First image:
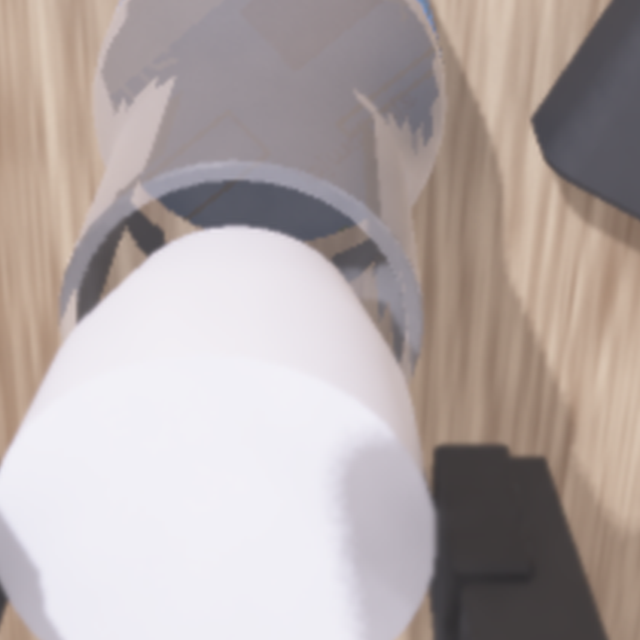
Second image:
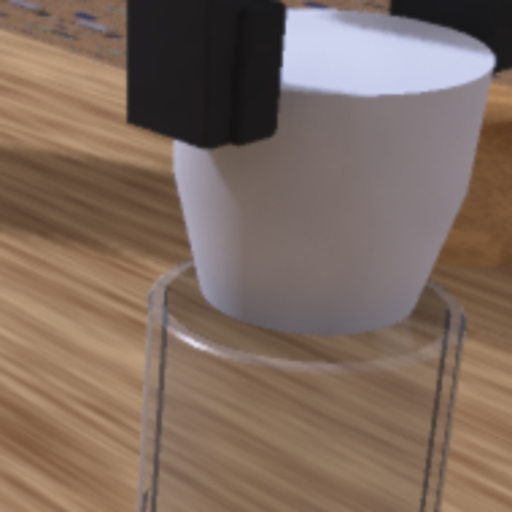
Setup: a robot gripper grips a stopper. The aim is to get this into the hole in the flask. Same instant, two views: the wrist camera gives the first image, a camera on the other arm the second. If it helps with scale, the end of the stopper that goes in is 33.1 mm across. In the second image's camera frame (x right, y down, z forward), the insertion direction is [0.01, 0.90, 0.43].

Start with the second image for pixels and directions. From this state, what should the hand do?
It's lined up and straight, so push it straight in.
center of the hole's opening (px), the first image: (241, 328)
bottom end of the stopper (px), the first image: (239, 337)
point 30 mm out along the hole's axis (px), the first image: (214, 532)
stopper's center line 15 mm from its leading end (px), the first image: (227, 429)
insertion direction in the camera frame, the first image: [0.00, -0.39, 0.92]
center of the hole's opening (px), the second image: (305, 303)
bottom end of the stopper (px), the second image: (306, 291)
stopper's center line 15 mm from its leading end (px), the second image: (318, 172)
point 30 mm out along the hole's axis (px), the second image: (329, 58)
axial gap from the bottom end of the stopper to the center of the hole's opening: 1.5 mm
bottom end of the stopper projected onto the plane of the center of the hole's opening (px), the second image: (305, 303)
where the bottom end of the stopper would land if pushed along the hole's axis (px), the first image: (241, 329)
